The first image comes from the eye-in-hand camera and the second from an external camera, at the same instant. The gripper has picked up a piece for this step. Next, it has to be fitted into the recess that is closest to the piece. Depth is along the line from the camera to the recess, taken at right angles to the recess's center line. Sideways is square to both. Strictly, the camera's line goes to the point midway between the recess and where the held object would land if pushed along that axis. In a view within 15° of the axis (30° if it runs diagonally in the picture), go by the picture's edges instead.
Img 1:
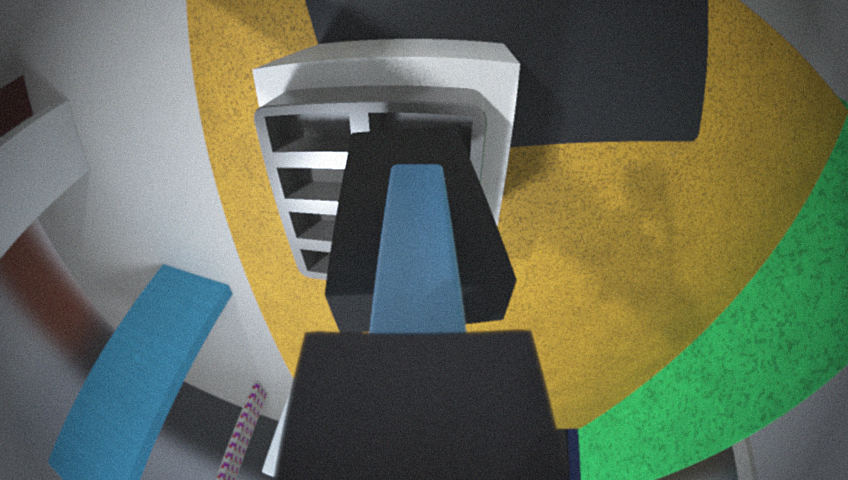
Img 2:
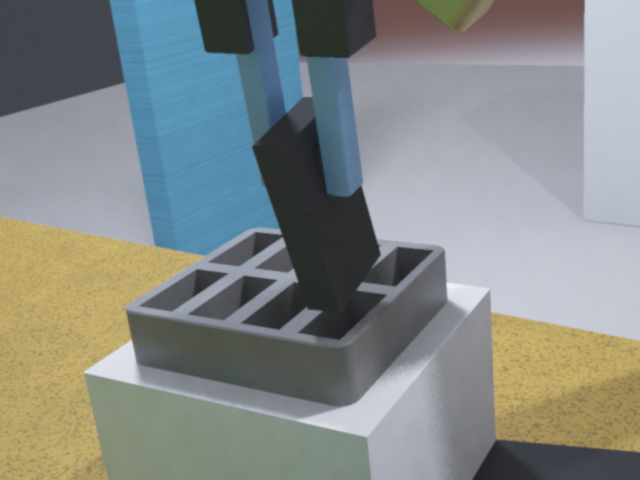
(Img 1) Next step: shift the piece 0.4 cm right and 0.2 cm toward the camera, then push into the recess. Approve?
Not yet. Tilt the piece's tail end 14° left, pivoting on its leading end. Then make that move, and guide it straight in.

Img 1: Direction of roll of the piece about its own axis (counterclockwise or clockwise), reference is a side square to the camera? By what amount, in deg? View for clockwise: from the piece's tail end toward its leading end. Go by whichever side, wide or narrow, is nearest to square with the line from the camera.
Clockwise, 3°
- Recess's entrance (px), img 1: (419, 134)
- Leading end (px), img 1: (405, 146)
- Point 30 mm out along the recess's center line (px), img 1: (408, 162)
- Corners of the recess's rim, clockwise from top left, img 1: (367, 112), (473, 116), (470, 158), (371, 153)
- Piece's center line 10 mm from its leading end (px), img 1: (406, 157)
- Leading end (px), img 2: (345, 282)
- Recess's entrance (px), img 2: (344, 313)
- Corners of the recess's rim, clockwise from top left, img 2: (297, 332), (347, 289), (387, 294), (339, 340)
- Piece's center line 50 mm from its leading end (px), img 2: (317, 192)
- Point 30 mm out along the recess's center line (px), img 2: (338, 254)
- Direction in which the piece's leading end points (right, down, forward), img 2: [0.26, 0.83, 0.50]
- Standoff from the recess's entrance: 1.4 cm
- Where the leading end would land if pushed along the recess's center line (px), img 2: (348, 309)
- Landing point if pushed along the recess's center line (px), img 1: (410, 134)
